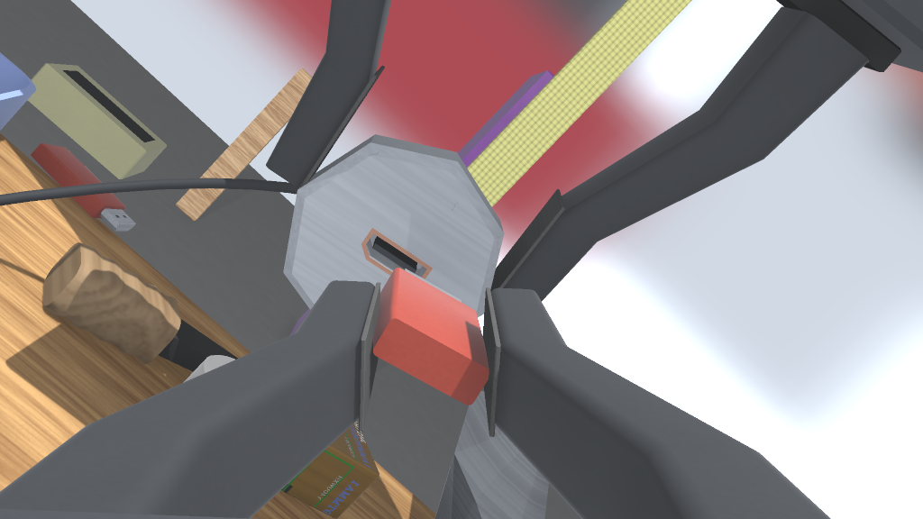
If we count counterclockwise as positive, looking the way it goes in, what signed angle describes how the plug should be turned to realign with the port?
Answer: -4°
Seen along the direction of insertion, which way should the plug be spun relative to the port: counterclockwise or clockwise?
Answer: It should be spun clockwise.
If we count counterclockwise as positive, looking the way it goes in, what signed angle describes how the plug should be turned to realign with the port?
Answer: -4°
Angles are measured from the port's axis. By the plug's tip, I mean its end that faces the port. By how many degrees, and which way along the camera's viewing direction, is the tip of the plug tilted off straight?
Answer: 4° away from the camera
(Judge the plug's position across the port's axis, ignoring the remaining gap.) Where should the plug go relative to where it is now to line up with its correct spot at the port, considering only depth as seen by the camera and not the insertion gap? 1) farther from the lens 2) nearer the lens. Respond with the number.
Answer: 2
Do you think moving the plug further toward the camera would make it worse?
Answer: No
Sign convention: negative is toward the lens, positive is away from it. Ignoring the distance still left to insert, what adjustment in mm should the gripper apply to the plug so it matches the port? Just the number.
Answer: -3.4
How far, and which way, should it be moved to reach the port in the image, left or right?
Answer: 8.2 mm left
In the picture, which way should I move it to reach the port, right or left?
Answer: left
